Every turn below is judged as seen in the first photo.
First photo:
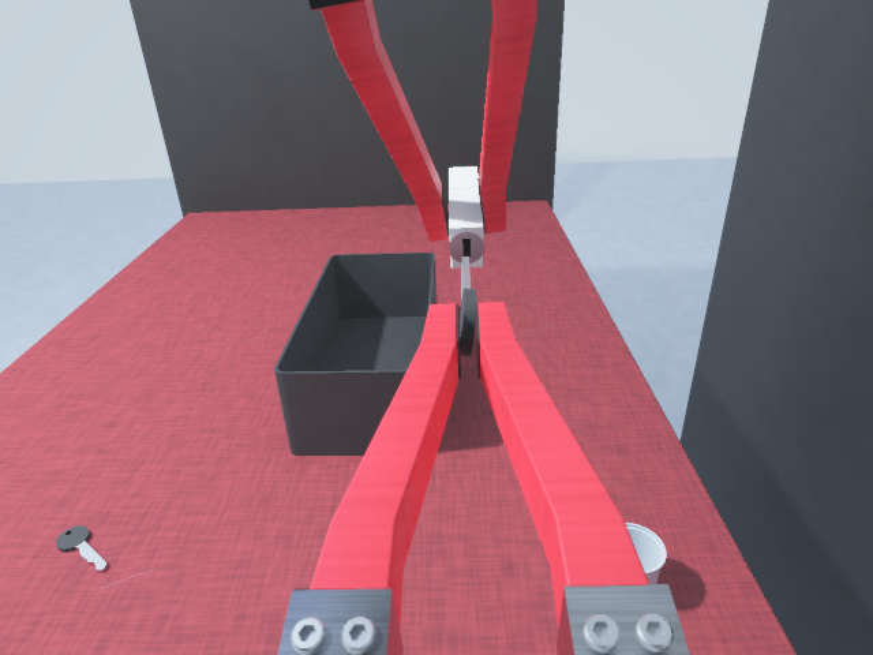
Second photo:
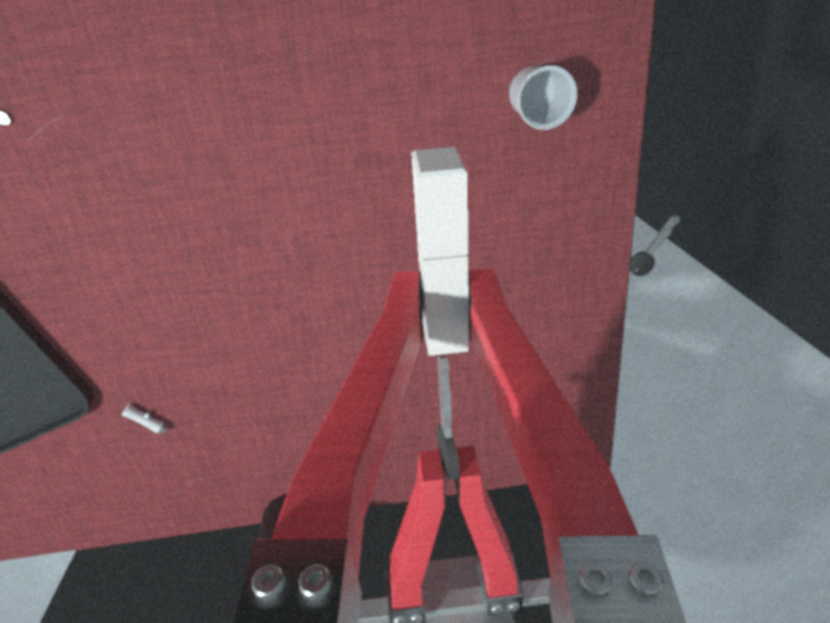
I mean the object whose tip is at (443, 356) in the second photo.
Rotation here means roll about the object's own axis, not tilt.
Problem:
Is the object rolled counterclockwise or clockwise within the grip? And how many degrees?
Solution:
clockwise, 7 degrees
